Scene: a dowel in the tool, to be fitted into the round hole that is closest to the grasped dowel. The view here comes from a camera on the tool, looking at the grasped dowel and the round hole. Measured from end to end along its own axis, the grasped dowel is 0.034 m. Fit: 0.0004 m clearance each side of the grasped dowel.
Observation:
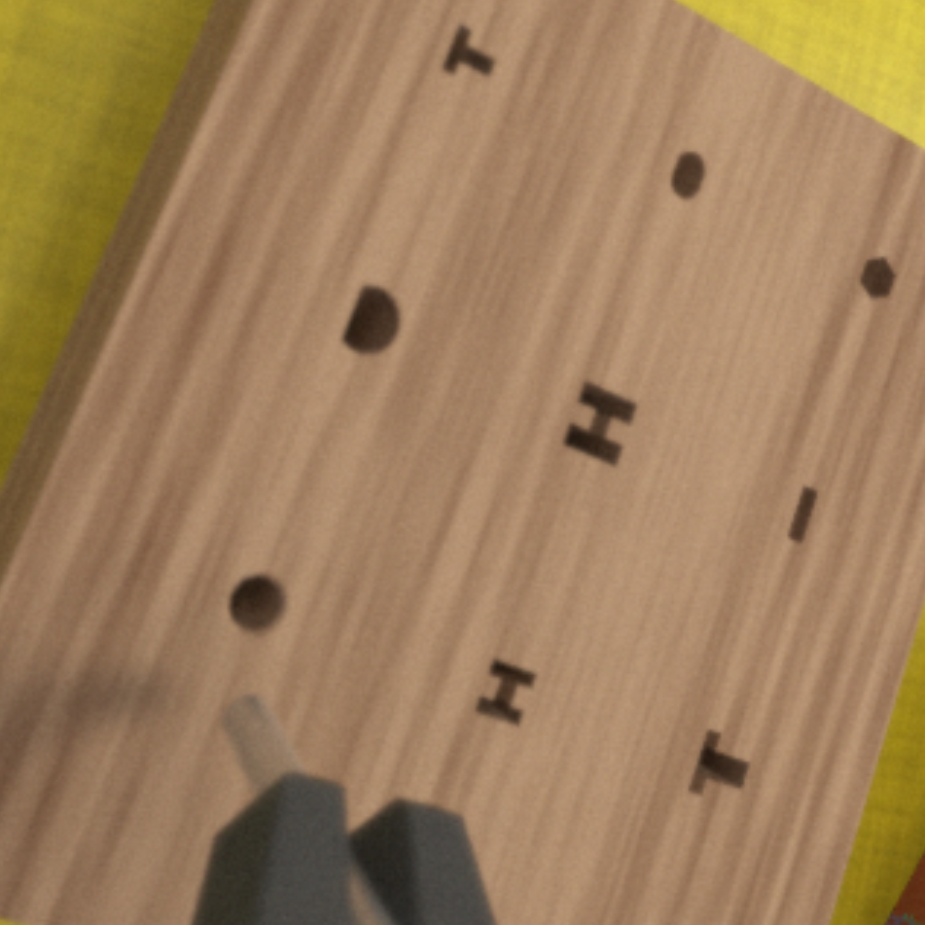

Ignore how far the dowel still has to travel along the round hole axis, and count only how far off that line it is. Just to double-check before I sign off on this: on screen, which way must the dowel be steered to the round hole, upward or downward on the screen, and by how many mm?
Upward, 8 mm
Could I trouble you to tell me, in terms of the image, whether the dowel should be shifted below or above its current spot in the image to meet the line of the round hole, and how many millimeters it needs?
Above, 8 mm
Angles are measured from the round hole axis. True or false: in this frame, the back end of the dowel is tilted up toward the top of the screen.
False
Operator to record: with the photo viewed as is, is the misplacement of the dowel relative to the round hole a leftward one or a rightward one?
Leftward
